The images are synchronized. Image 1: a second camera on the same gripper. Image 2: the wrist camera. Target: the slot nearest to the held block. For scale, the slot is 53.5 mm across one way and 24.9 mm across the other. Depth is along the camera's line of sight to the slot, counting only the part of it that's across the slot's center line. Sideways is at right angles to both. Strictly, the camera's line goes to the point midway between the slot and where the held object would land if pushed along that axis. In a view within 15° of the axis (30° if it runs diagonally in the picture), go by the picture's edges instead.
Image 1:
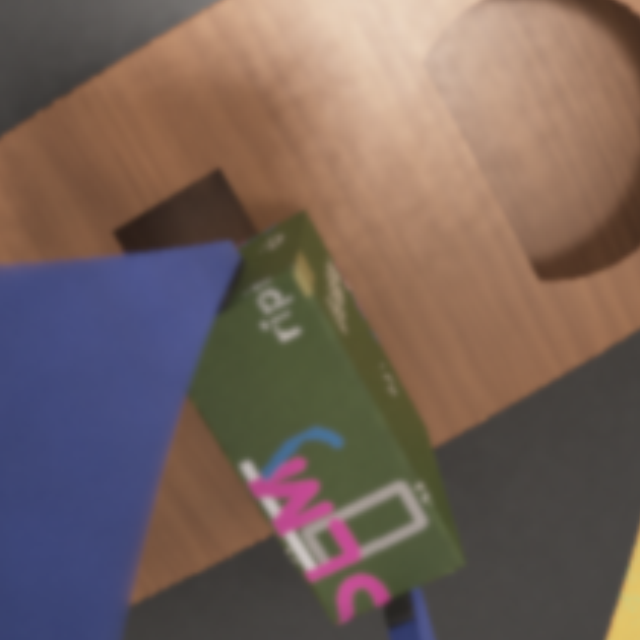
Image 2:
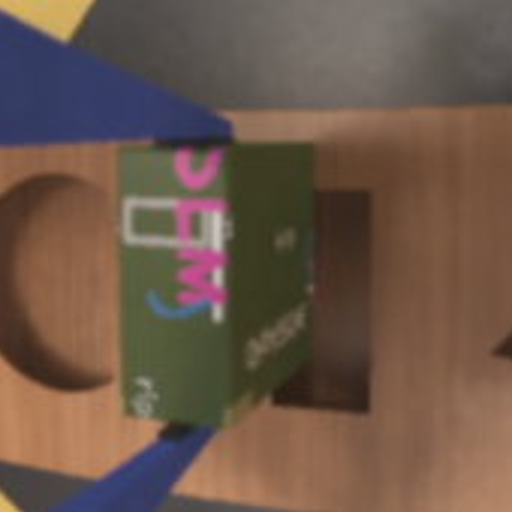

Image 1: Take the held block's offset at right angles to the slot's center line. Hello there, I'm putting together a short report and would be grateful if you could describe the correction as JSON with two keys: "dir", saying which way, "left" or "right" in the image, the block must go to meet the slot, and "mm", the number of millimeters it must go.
{"dir": "left", "mm": 16}
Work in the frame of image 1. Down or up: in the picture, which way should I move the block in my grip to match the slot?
up
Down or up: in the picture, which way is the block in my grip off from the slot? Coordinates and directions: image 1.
down
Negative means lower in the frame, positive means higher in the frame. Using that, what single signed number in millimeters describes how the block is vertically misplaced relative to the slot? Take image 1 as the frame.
-6 mm
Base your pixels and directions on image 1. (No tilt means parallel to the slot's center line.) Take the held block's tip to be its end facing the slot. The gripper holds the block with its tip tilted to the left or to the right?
The tip is tilted to the right.
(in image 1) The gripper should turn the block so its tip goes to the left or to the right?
So the tip goes to the left.
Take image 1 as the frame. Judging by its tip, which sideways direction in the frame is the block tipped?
Right
